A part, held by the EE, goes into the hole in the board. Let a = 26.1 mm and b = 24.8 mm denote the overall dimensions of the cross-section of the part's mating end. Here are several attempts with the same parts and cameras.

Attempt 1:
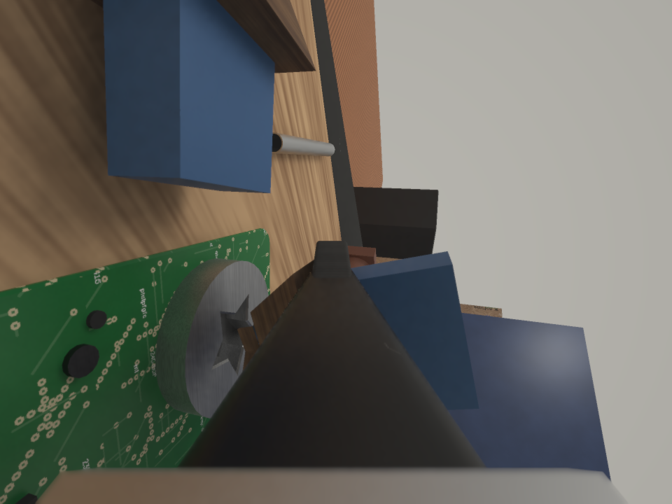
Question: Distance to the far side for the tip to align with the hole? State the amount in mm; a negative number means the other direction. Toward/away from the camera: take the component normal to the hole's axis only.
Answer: 4.5
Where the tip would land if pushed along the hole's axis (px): [228, 343]
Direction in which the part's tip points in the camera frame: [-0.94, 0.18, 0.30]

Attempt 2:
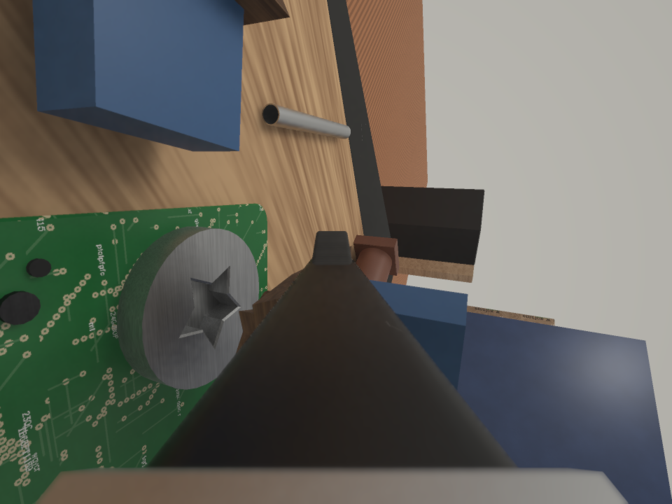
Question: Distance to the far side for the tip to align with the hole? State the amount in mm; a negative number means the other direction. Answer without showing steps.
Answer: -6.9
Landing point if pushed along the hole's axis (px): [222, 319]
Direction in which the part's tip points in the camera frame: [-0.92, -0.11, 0.37]

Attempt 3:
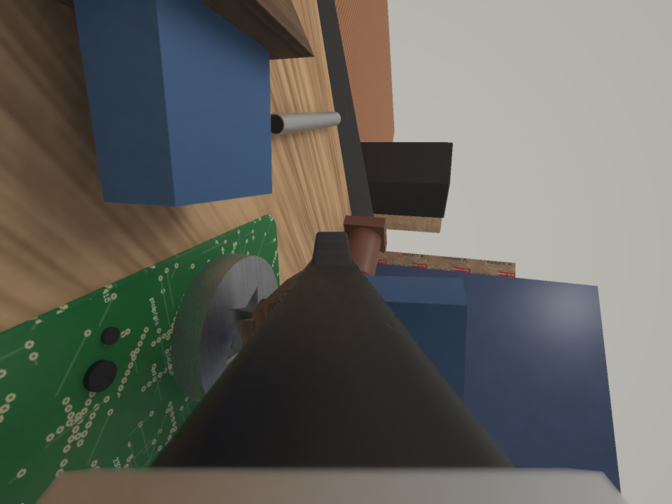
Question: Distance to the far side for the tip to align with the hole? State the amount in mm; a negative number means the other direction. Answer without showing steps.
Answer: 8.7
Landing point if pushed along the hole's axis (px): [234, 332]
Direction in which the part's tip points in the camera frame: [-0.95, -0.01, 0.31]

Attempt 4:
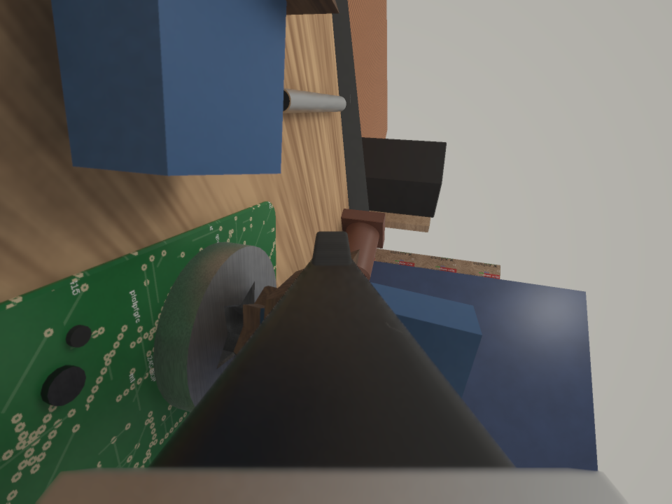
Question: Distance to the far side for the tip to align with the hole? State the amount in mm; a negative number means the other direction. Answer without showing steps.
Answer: -1.2
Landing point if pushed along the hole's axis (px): [245, 320]
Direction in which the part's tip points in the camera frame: [-0.96, -0.21, 0.21]

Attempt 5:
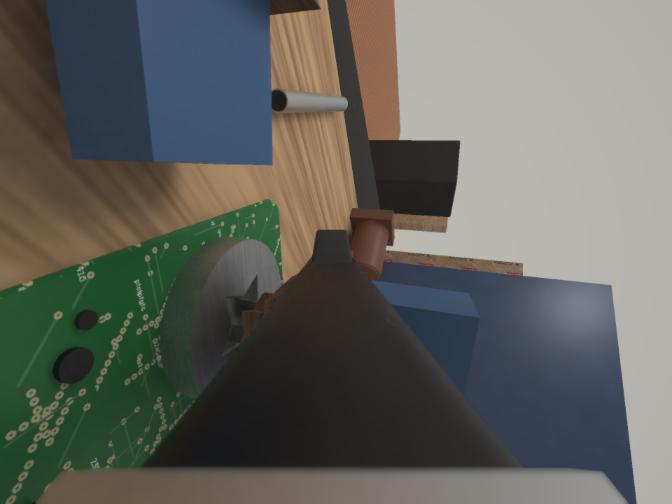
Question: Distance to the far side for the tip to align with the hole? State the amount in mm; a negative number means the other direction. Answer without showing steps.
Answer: 1.4
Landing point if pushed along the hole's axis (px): [242, 327]
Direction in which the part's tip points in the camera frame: [-0.97, -0.12, 0.20]

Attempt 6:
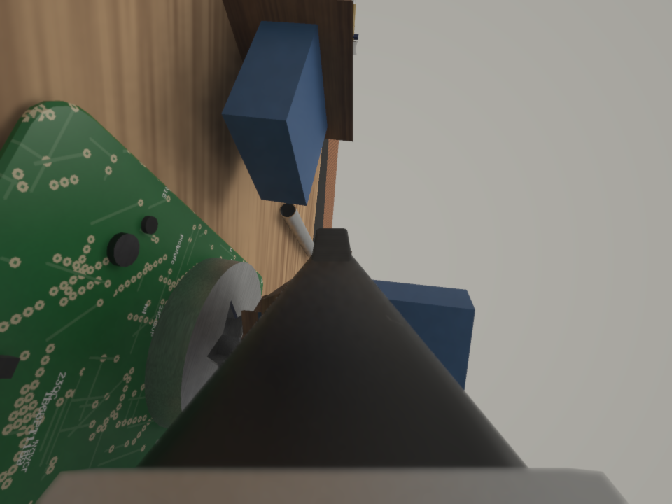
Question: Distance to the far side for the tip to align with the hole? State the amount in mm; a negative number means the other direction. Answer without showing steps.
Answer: -1.5
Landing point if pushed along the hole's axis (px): [236, 328]
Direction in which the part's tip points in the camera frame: [-0.96, -0.09, 0.25]
